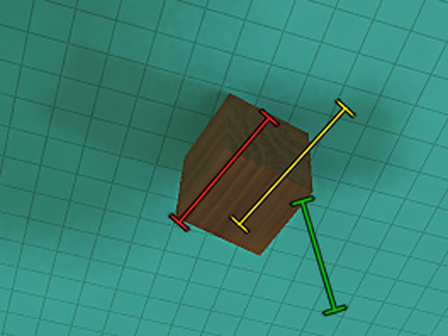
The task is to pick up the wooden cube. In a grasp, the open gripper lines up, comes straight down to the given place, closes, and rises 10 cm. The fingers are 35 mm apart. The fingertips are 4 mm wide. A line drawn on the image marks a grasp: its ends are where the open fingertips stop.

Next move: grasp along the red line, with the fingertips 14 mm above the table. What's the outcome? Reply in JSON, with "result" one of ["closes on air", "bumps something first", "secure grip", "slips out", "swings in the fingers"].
{"result": "secure grip"}
